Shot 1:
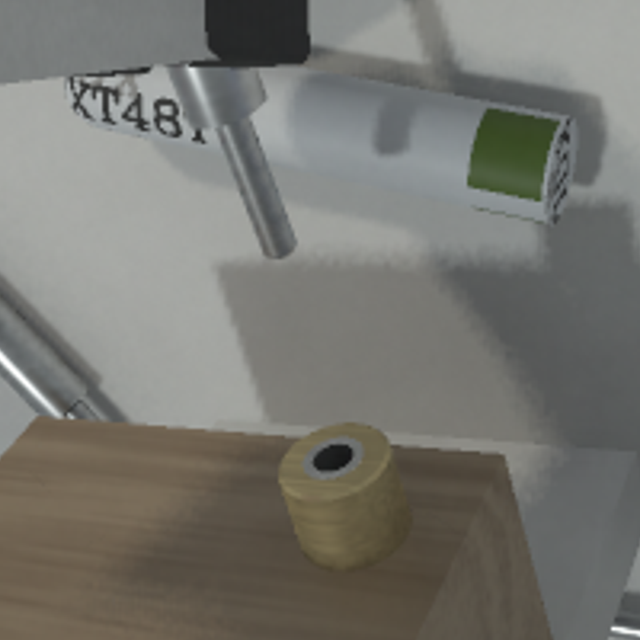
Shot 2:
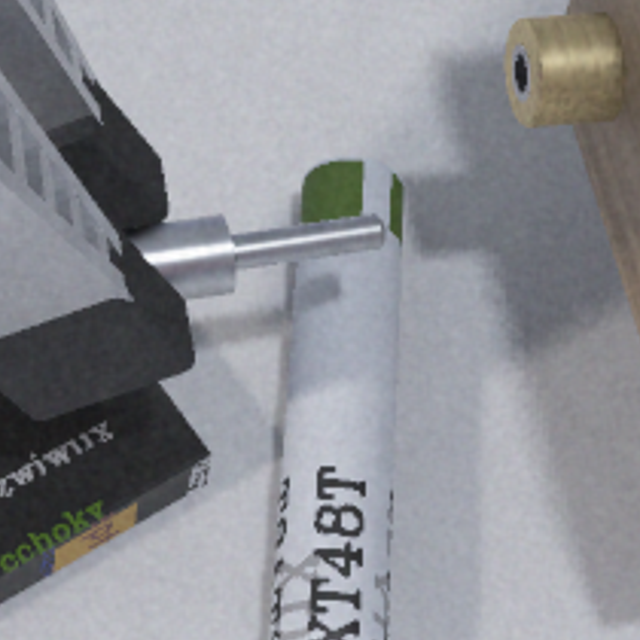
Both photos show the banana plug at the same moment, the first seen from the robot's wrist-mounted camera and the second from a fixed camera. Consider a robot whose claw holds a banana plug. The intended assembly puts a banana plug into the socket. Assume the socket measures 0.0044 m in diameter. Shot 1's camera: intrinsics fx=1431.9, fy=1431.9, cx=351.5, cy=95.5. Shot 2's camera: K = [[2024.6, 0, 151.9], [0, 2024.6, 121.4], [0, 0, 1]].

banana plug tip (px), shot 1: (282, 252)
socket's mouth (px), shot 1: (333, 458)
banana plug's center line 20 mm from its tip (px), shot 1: (221, 92)
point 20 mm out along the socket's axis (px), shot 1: (281, 297)
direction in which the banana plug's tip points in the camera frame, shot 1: [0.30, 0.89, 0.35]
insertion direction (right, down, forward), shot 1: [0.25, 0.89, 0.39]
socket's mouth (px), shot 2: (521, 73)
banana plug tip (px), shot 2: (382, 230)
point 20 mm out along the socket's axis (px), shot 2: (343, 86)
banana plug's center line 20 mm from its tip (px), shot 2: (208, 256)
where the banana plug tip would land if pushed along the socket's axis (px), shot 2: (512, 219)
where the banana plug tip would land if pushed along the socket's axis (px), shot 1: (317, 364)
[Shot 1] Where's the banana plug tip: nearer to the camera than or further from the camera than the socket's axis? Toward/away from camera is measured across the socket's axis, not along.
further
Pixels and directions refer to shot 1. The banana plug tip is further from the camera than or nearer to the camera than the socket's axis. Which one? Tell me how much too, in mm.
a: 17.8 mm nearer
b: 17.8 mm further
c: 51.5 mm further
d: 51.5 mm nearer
b
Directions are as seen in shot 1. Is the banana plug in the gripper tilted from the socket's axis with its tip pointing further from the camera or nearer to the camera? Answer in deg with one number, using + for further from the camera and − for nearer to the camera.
-3
